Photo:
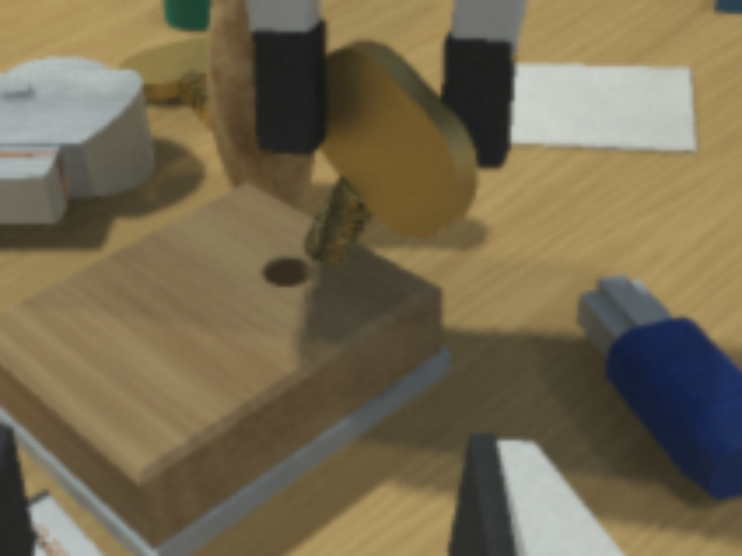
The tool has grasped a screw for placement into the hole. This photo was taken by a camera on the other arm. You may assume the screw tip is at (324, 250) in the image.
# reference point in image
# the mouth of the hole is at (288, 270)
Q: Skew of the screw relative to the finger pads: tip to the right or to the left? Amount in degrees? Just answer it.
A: left, 26°
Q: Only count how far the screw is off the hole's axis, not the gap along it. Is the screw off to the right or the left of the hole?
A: It's off to the right.
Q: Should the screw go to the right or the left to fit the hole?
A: It should go to the left.
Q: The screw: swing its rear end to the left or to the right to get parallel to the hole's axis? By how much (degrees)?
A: left, 21°
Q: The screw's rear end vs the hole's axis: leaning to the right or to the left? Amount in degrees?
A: right, 21°
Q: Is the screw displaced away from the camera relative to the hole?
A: No
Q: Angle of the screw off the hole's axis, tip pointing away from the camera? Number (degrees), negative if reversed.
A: 20
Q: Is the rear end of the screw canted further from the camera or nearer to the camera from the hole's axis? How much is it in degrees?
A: nearer, 20°
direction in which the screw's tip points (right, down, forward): [-0.27, 0.52, 0.81]
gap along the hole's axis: 4.9 mm
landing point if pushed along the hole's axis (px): (325, 273)
